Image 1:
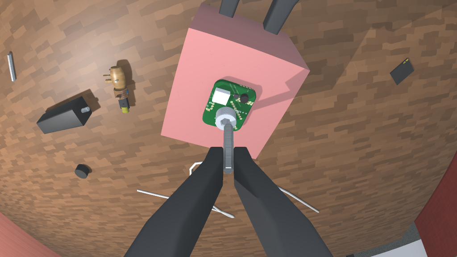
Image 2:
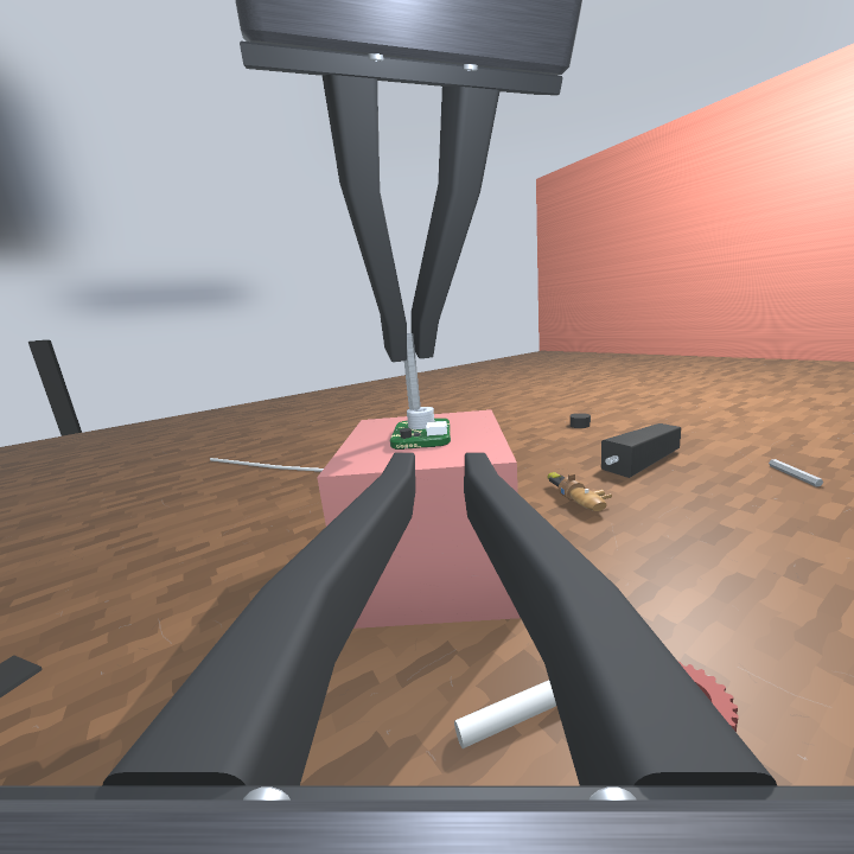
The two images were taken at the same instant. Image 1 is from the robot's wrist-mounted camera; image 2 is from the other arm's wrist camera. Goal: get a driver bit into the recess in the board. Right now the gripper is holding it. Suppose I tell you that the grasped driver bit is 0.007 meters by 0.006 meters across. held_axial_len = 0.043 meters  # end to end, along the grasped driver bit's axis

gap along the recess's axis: 0.02 cm
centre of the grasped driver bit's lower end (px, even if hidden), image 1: [228, 126]
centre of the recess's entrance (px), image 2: [419, 409]
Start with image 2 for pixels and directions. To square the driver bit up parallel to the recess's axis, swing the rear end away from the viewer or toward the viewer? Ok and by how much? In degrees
0 degrees
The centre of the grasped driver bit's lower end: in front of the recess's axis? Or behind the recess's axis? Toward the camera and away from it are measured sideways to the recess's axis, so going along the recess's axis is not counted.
behind
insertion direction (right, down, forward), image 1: [0.00, -0.65, 0.76]
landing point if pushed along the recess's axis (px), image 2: [415, 409]
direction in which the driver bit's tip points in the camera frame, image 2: [0.08, 0.96, 0.27]
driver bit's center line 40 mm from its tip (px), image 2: [407, 338]
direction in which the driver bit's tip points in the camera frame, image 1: [0.00, -0.65, 0.76]
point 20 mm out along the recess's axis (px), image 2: [416, 375]
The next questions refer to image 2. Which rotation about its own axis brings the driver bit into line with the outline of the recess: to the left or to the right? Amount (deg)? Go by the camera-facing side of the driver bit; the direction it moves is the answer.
Unclear from this view: probably between 38 degrees left and 7 degrees left. A closer look or another angle would help.
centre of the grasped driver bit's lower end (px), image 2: [415, 408]
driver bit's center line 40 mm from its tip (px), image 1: [228, 167]
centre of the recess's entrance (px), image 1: [225, 122]
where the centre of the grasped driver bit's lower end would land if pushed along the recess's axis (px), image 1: [228, 126]
